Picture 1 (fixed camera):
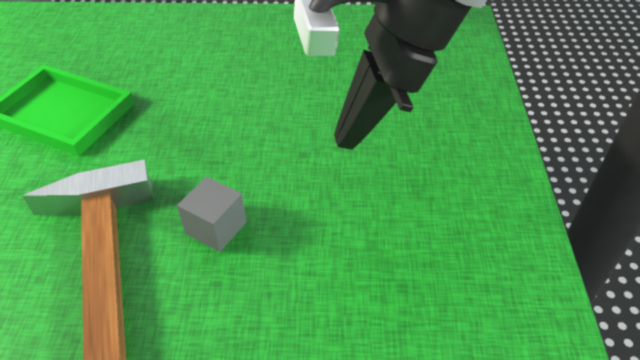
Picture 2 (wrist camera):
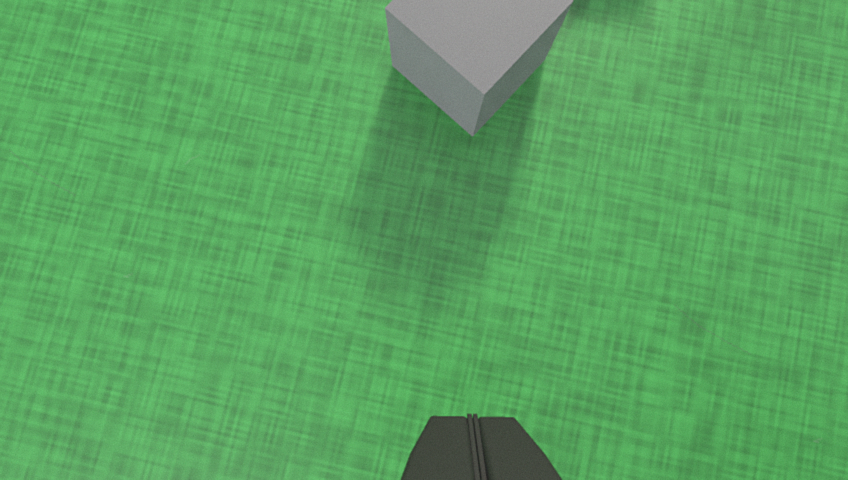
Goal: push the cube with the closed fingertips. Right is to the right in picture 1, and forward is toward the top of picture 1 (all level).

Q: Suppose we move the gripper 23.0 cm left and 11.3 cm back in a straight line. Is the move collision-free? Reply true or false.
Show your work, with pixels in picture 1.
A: Path of the gripper's tip: (342, 143) to (52, 244)
Height above the table: 10.3 cm to 10.3 cm
Nothing is in the way.
Answer: true
